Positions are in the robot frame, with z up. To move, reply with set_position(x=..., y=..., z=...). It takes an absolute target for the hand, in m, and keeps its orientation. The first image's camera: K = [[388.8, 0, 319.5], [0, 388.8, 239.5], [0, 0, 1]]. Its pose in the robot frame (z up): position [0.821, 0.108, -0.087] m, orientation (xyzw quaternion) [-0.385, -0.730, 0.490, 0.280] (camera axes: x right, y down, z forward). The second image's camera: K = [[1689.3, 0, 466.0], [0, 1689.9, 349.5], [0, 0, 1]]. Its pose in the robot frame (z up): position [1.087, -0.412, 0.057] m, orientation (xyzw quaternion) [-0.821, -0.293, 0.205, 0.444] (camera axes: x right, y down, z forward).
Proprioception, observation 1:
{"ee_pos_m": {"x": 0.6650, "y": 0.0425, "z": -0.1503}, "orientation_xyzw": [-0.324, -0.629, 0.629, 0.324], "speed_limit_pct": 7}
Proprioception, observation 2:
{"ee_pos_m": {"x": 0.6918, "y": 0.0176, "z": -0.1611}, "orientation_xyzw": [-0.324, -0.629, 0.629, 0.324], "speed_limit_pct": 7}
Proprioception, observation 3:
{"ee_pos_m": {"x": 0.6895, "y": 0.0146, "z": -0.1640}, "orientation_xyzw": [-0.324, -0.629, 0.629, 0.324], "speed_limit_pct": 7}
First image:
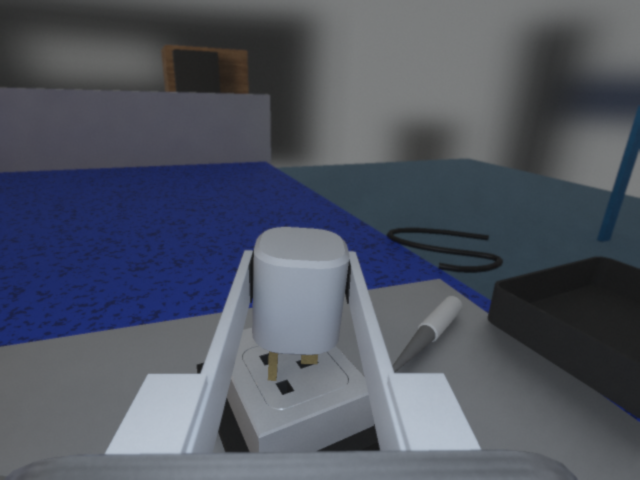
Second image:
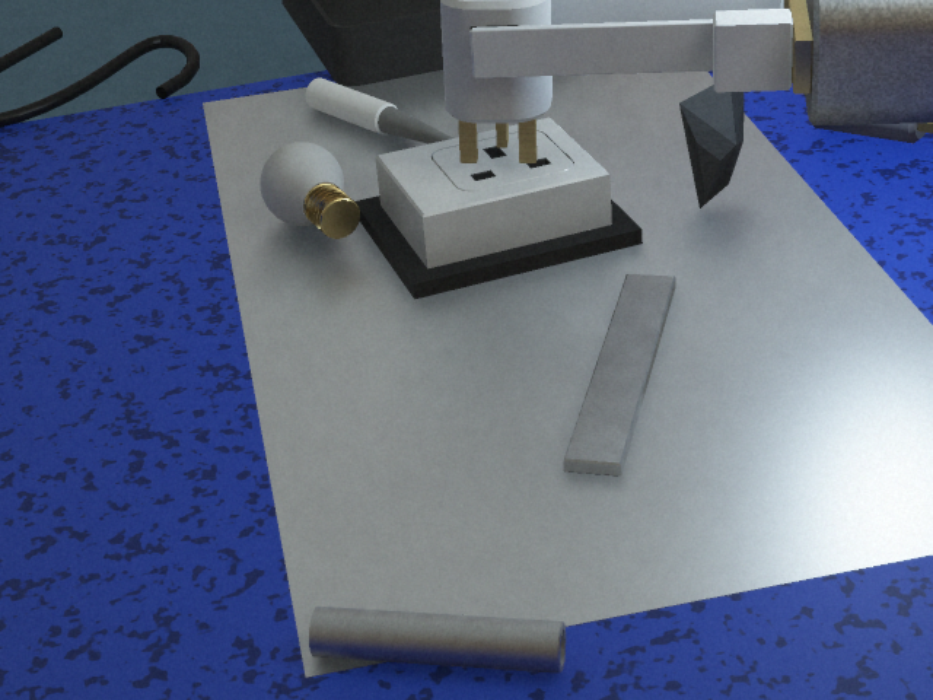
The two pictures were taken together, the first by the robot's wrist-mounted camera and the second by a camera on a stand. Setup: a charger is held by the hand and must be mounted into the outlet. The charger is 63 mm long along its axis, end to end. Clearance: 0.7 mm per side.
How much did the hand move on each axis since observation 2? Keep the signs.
{"x": -0.0023, "y": -0.0030, "z": -0.0029}
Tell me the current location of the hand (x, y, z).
{"x": 0.6895, "y": 0.0146, "z": -0.1640}
